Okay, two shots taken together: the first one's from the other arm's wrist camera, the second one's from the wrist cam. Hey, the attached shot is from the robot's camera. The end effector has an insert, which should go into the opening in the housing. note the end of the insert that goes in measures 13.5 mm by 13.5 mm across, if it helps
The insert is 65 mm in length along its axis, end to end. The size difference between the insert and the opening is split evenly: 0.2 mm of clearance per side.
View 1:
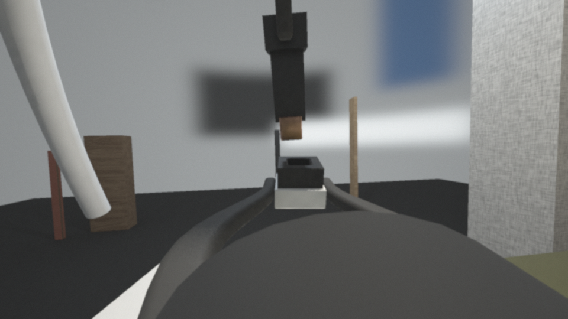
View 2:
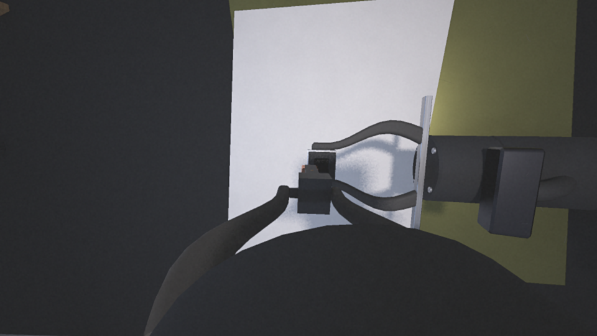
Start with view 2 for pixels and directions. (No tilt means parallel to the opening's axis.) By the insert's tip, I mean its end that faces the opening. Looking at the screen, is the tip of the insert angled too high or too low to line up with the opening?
Too high
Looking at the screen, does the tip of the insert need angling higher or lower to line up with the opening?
Lower
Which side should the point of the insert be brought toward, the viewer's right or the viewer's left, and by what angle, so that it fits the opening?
The viewer's right, 4°
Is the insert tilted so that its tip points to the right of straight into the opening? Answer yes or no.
no
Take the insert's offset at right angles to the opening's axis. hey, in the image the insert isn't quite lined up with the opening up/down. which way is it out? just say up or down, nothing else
down
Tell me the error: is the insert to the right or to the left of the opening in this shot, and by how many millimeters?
To the left, 12 millimeters
